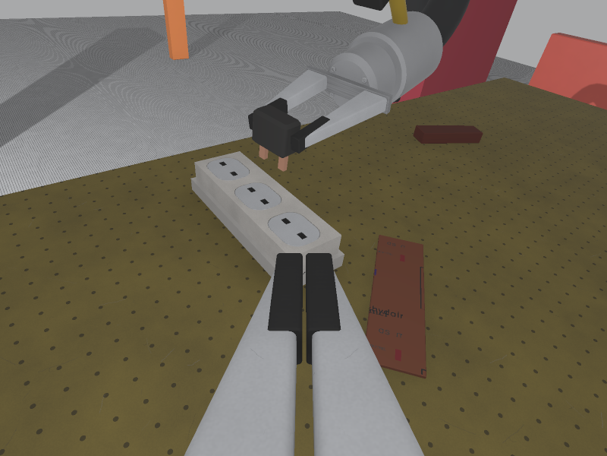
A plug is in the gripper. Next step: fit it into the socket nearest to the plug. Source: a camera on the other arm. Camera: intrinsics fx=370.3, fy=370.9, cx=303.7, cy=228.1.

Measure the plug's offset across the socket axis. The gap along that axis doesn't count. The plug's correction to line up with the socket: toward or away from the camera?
Away
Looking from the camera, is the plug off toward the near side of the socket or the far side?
Near side
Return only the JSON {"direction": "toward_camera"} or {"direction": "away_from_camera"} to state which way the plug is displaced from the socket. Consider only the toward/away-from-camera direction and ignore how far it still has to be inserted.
{"direction": "toward_camera"}
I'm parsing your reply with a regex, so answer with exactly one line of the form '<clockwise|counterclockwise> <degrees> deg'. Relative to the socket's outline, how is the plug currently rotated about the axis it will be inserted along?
counterclockwise 12 deg
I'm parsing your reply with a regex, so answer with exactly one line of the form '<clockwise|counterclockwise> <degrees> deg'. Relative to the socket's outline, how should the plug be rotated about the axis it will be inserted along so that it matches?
clockwise 12 deg
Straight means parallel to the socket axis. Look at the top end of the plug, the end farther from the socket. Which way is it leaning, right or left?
Right
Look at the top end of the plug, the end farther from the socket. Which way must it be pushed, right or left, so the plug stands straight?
Left
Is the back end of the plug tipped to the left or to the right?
right
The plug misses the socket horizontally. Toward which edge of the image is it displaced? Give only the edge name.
right
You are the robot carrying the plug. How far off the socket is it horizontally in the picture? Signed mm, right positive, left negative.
+11.6 mm
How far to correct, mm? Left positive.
11.6 mm
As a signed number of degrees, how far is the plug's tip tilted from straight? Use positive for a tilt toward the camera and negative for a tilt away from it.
-4°
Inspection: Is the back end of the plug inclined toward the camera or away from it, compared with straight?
The back end is inclined 4° toward the camera.
